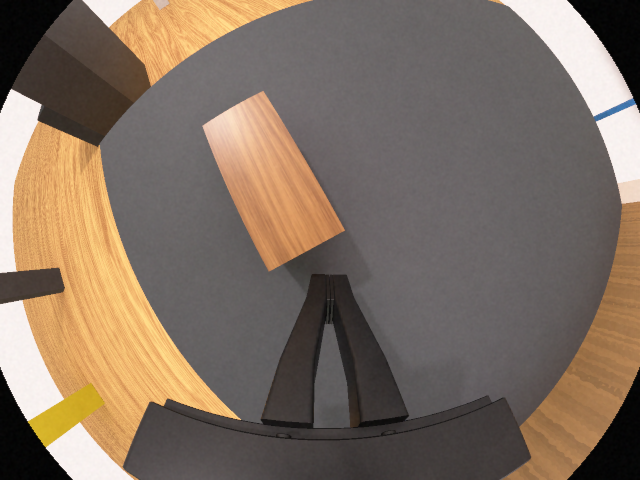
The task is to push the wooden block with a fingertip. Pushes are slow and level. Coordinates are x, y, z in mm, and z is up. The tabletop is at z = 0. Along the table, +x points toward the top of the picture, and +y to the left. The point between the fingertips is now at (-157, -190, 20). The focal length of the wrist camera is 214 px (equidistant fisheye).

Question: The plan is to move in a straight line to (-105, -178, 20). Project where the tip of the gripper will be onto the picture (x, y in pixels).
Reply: (311, 209)

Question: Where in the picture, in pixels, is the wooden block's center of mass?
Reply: (270, 179)

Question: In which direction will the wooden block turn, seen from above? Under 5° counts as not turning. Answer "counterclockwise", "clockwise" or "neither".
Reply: counterclockwise

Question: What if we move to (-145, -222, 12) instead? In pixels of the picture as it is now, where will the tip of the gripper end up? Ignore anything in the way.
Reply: (373, 266)

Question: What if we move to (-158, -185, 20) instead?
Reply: (322, 288)

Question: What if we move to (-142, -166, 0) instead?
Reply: (296, 261)
